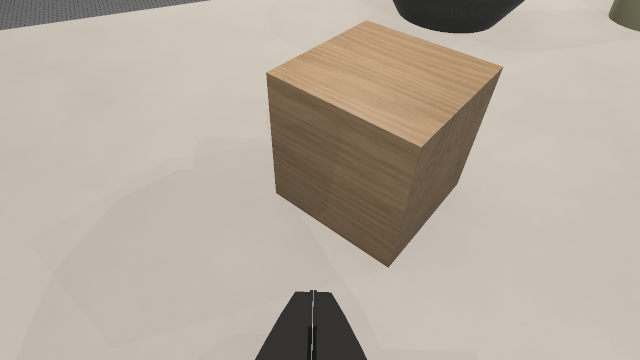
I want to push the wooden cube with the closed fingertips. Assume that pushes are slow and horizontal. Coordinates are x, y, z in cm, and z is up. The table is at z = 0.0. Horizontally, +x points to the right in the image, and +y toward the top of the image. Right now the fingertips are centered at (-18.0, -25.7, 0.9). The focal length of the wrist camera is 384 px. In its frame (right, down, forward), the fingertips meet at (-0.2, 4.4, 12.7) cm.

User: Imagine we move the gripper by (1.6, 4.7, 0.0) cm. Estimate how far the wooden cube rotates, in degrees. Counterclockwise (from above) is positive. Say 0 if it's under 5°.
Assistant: 0
